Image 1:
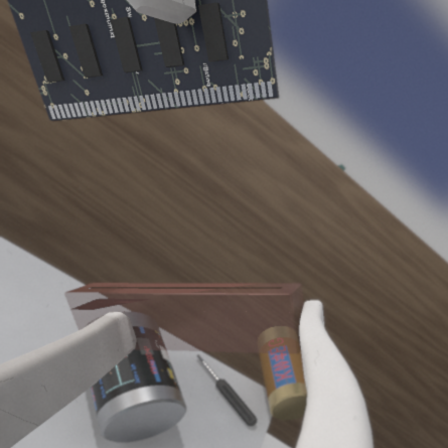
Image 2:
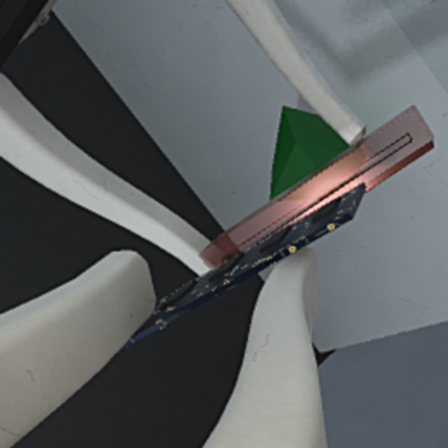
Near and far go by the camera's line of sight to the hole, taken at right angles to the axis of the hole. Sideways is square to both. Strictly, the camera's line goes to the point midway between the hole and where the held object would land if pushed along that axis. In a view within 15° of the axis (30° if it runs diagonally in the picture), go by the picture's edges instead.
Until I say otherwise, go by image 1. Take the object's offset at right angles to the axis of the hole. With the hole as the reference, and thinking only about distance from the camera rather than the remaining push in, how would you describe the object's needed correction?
Further from the camera
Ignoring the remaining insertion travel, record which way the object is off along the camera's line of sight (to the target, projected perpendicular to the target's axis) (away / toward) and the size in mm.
Toward, 8.8 mm
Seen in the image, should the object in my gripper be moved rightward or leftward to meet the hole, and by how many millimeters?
Leftward, 5.5 mm
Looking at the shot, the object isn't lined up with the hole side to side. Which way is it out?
Right
